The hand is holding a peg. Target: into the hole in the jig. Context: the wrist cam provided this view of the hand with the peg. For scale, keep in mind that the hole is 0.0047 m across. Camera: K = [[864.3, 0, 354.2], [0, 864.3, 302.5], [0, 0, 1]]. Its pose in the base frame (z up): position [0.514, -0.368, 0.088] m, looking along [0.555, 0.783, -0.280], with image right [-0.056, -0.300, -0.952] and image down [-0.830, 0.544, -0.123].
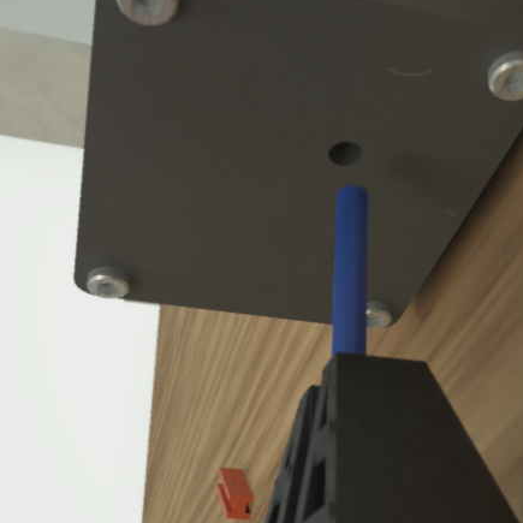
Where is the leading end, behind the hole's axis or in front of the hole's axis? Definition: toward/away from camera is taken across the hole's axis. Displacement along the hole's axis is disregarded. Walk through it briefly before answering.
Leading end at [352, 194], hole at [345, 154]
Gap along the axis ≈ 9.0 mm
Pushed straight in, it lands at [348, 144]
Its miss has a component of 9.8 px toward the viewer
Scale that way ≈ 5.17 px/mm
Offset = 9.8 / 5.17 = 1.9 mm
Answer: In front
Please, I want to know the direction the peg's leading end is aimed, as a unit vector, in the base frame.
[1.00, -0.06, -0.06]
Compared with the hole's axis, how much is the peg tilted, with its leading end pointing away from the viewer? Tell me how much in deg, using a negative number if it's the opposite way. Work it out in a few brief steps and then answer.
Leading end at [352, 194]
20 mm back along its center line: [349, 328]
If it were straight, that would be at [361, 324]
The difference has a component of 3.0 px away from the viewer
At about 4.56 px/mm, that's 3.0 / 4.56 = 0.7 mm
Its tail end leans asin(0.7 / 20) = 2° that way, so its leading end points toward the viewer
Answer: -2
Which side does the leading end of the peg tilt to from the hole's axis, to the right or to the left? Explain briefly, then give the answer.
Leading end at [352, 194]
20 mm back along its center line: [349, 328]
If it were straight, that would be at [361, 324]
The difference has a component of 12.6 px to the left
At about 8.56 px/mm, that's 12.6 / 8.56 = 1.5 mm
Its tail end leans asin(1.5 / 20) = 4° that way, so its leading end points to the right
Answer: Right
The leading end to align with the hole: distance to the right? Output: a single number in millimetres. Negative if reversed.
-0.6
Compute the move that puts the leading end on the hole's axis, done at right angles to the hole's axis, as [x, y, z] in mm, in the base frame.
[0.0, 2.0, -0.1]
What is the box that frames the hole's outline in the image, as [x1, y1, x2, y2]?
[328, 141, 362, 165]
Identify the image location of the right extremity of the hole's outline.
[362, 152]
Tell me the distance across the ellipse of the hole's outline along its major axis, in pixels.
34
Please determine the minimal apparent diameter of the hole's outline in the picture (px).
24
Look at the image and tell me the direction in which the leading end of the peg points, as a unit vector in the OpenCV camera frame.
[0.02, -0.85, 0.53]
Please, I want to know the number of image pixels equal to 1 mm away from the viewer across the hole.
5.1
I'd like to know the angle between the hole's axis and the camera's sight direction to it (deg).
46
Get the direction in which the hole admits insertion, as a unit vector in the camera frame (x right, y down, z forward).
[-0.06, -0.83, 0.56]
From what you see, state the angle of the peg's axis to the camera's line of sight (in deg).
51
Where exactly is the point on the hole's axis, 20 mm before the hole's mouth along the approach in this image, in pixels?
[353, 272]
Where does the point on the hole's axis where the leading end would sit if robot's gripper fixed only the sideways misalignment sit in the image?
[349, 204]
